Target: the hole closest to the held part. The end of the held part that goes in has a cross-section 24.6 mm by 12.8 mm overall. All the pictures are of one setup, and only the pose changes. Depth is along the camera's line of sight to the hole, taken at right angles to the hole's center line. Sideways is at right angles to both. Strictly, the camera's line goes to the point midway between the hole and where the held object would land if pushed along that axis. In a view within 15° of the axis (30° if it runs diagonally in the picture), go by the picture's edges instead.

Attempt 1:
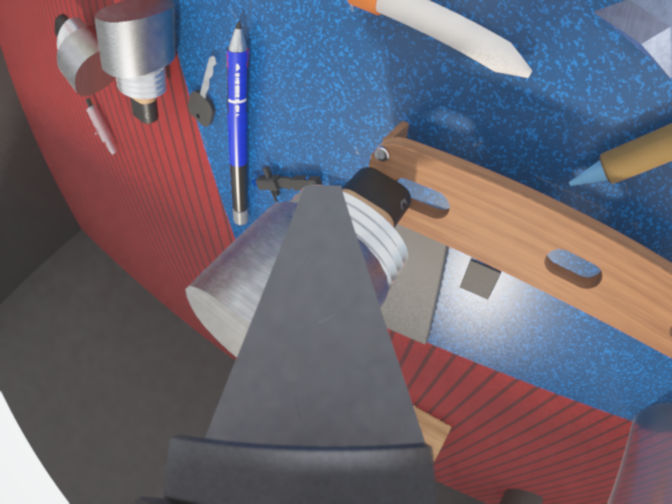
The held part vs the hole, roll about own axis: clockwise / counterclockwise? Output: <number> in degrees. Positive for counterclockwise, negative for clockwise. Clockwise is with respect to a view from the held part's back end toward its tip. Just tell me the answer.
-13
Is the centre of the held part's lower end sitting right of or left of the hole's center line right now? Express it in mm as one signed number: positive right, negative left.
-13.3
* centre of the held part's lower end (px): (384, 187)
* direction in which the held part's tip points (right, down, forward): [0.54, -0.65, 0.54]

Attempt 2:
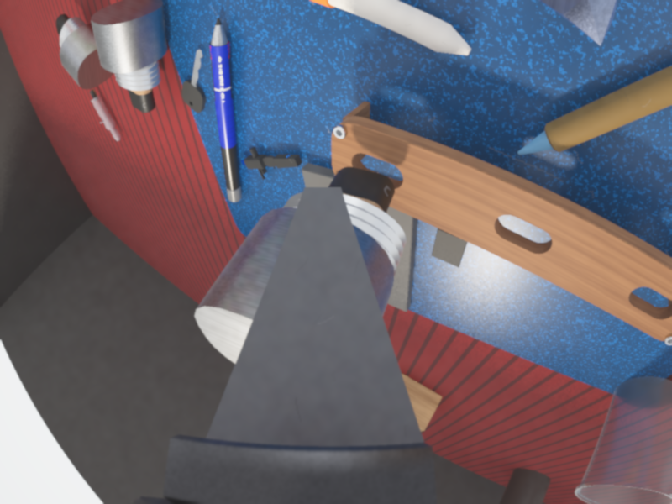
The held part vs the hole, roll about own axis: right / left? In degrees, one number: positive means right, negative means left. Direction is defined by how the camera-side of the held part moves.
0
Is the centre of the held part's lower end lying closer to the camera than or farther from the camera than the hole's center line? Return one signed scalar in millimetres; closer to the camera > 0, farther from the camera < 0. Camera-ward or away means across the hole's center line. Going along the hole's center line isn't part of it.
2.1
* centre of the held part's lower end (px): (366, 182)
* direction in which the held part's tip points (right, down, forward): [0.37, -0.71, 0.61]

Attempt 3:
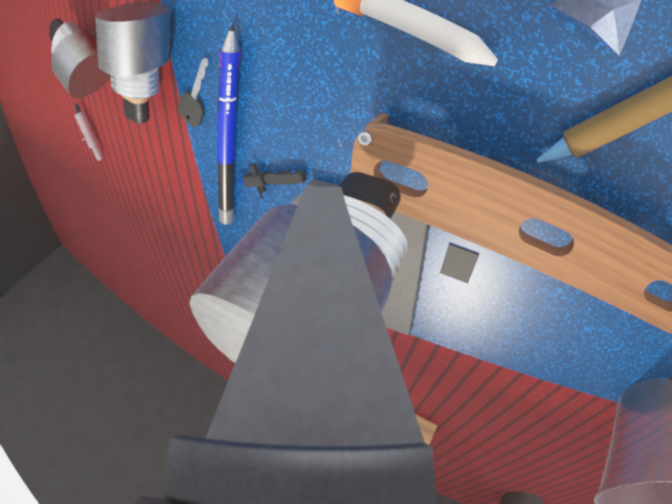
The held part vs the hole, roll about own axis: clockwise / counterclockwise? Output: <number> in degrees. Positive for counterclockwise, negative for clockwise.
0
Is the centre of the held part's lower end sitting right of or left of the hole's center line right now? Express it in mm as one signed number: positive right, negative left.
-6.1
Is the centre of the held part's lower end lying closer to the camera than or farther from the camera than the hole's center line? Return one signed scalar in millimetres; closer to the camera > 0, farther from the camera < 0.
-3.8
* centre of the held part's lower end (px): (372, 188)
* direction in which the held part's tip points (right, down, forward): [0.43, -0.66, 0.62]

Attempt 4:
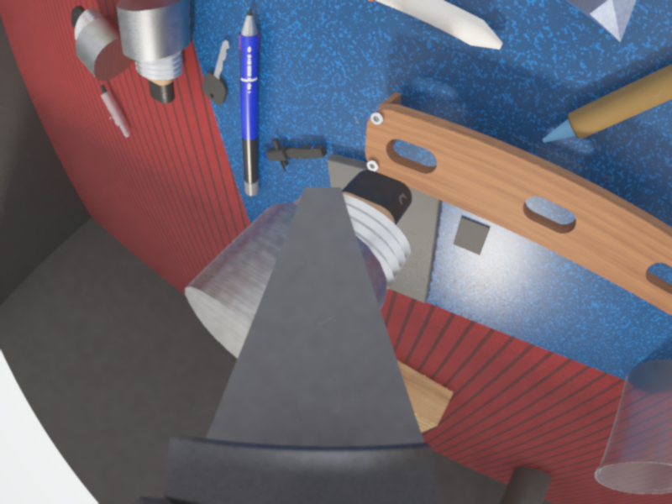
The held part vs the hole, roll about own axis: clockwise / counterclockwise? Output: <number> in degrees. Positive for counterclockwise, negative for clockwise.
0
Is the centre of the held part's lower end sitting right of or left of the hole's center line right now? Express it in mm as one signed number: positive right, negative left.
0.0
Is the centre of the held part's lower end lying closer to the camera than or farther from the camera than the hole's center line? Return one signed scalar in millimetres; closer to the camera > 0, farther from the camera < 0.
0.0
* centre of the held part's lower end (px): (384, 187)
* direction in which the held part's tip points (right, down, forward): [0.54, -0.65, 0.54]

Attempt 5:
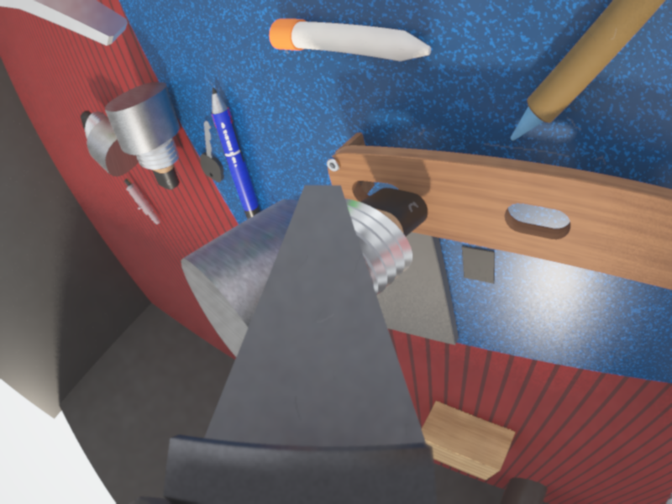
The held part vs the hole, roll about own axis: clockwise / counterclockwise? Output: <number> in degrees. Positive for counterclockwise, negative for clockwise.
2
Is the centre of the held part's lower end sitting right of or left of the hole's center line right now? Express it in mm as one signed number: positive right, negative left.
10.4
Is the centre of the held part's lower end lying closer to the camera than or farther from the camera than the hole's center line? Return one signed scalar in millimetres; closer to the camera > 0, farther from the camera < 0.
9.7
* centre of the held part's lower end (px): (403, 204)
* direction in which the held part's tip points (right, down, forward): [0.70, -0.50, 0.50]

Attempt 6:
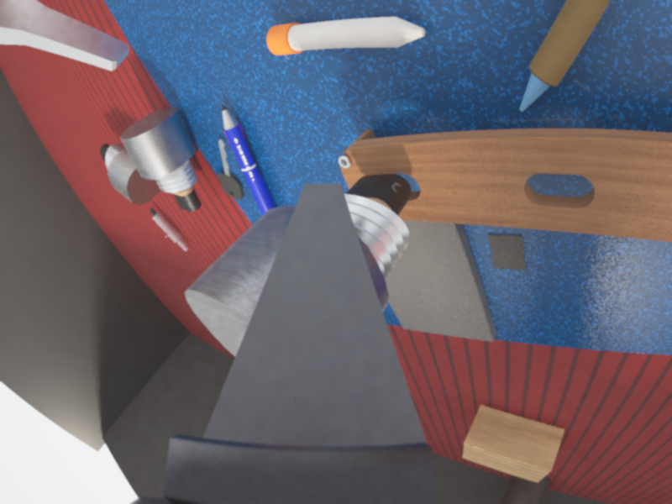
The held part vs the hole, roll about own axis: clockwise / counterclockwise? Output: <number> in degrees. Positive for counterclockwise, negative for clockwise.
1
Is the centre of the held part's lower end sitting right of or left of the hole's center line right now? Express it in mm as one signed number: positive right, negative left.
-2.3
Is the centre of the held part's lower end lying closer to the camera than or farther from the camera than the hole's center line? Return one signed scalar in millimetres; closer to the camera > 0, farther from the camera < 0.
2.4
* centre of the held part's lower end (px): (384, 187)
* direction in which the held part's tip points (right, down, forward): [0.54, -0.65, 0.54]
